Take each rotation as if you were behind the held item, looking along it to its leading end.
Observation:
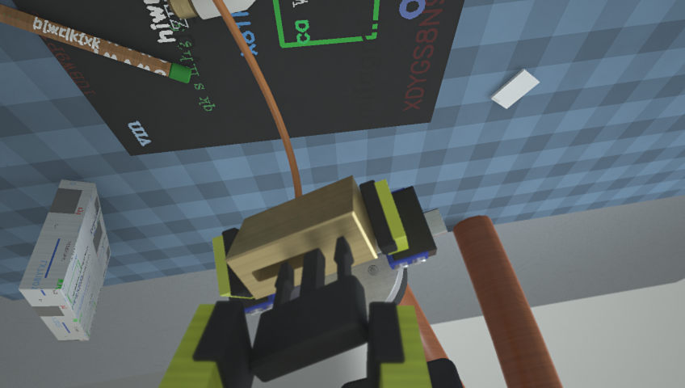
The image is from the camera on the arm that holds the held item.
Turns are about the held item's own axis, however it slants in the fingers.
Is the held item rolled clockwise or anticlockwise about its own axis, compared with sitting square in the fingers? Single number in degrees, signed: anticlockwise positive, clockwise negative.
28.3
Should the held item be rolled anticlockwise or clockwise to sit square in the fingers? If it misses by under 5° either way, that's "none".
Clockwise
